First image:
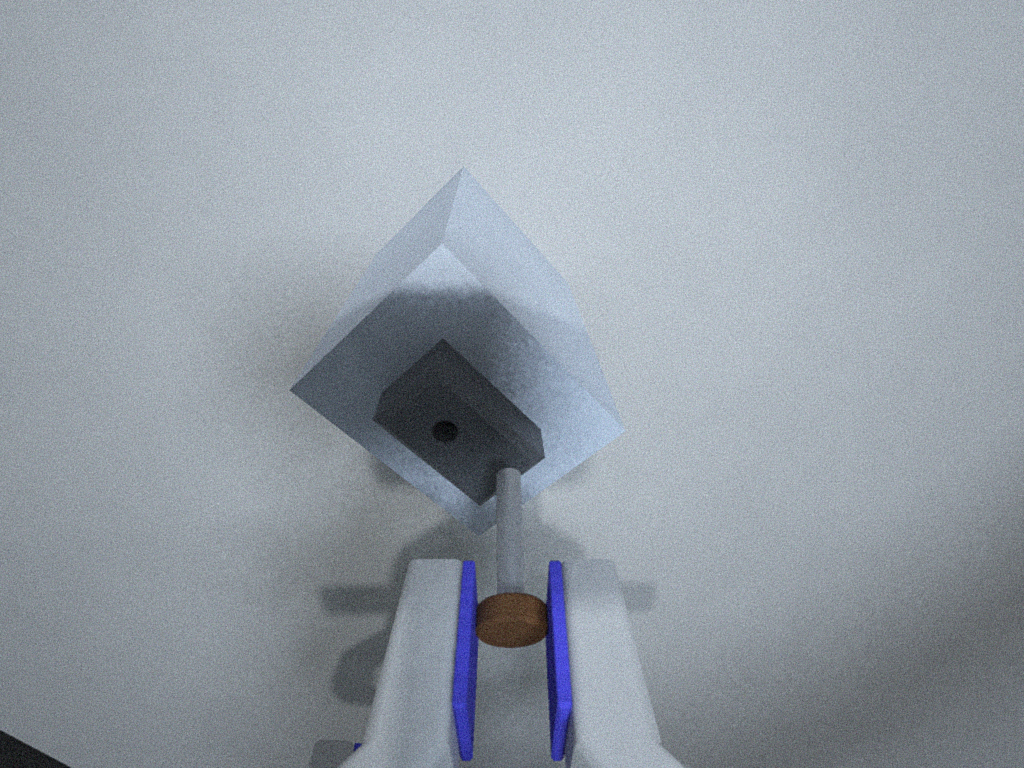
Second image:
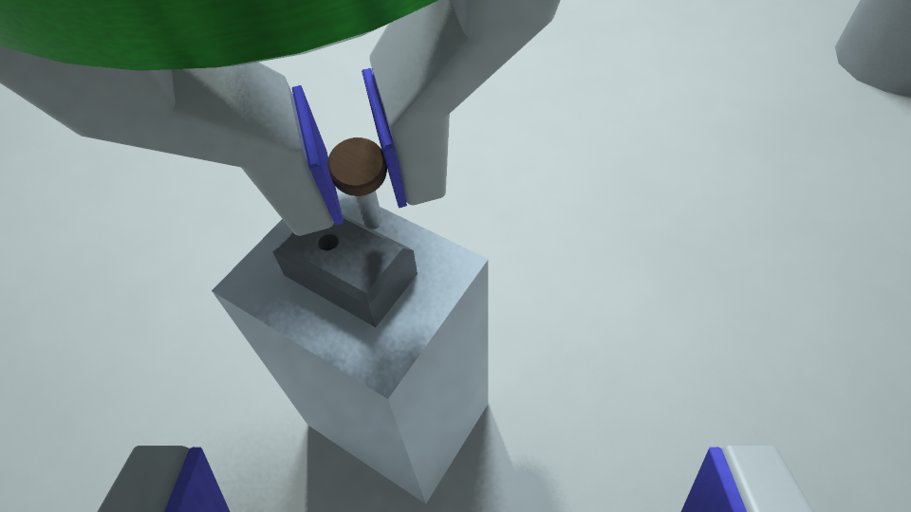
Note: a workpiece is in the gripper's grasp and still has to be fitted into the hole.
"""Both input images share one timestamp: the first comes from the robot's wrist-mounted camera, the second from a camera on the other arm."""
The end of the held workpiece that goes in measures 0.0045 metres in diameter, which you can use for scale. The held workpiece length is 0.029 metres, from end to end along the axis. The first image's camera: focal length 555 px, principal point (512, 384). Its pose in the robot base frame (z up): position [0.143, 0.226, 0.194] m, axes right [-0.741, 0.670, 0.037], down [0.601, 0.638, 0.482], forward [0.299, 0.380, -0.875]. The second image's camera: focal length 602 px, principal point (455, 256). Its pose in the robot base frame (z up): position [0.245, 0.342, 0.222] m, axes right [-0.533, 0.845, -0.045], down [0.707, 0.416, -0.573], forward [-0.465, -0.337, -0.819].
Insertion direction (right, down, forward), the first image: [-0.04, -0.48, 0.88]
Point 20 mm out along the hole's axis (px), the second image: (307, 187)
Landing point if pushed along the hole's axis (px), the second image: (378, 241)
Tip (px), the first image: (508, 475)
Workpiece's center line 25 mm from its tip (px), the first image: (511, 611)
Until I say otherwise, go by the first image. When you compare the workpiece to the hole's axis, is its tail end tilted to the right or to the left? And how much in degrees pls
0°
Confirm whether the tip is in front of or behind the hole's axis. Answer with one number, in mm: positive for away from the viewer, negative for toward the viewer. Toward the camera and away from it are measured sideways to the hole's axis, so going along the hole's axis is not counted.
+3.2
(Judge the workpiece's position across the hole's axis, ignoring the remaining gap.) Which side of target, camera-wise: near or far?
Far.
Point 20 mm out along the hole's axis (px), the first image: (436, 502)
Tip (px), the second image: (373, 220)
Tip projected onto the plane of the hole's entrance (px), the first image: (507, 448)
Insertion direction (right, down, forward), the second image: [0.04, 0.57, 0.82]
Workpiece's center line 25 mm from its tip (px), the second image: (358, 170)
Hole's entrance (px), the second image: (327, 241)
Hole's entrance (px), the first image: (445, 433)
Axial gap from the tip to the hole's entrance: 8.4 mm
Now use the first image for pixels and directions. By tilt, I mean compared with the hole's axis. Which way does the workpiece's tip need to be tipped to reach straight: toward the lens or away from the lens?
Away from the lens, by 16°.
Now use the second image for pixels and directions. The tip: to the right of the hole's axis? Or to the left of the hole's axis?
Right
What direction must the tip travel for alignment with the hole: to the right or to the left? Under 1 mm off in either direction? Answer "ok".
Left
